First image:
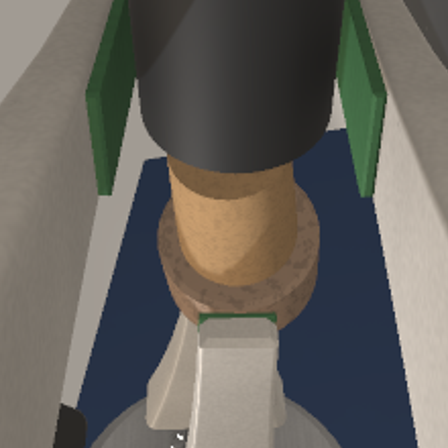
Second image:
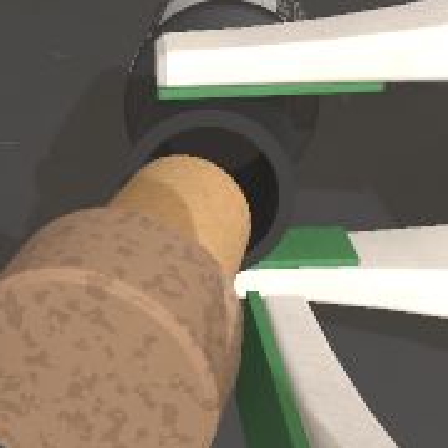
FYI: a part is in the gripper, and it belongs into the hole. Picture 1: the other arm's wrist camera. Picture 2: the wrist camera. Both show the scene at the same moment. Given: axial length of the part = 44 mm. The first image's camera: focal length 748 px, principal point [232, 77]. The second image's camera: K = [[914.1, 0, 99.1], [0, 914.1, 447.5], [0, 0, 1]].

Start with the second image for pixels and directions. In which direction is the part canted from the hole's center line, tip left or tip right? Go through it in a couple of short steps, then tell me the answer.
Tip at [184, 220]
30 mm back along its center line: [120, 329]
If it were straight, that would be at [165, 320]
The difference has a component of 43.4 px left
At about 8.44 px/mm, that's 43.4 / 8.44 = 5.1 mm
Its back end leans asin(5.1 / 30) = 10° that way, so its tip points right
So: right
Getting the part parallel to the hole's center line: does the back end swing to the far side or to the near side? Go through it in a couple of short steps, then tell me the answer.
Tip at [184, 220]
30 mm back along its center line: [120, 329]
If it were straight, that would be at [165, 320]
The difference has a component of 18.0 px to the far side
At about 7.44 px/mm, that's 18.0 / 7.44 = 2.4 mm
Its back end leans asin(2.4 / 30) = 5° that way, so its tip points to the near side
So: near side
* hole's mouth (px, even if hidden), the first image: [236, 102]
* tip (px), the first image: [228, 145]
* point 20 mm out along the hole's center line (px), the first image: [235, 193]
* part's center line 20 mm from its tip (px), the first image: [235, 208]
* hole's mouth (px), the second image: [206, 199]
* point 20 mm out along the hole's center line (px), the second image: [198, 253]
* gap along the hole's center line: 11.4 mm
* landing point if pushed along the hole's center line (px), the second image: [190, 191]
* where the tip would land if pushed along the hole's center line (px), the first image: [227, 90]
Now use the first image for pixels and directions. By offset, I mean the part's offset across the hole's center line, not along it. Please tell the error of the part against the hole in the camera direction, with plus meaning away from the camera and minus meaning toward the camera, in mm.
+2.5 mm
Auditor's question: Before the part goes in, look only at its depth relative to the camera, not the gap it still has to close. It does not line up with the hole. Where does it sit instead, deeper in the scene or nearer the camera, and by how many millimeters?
Deeper in the scene, 2.5 mm
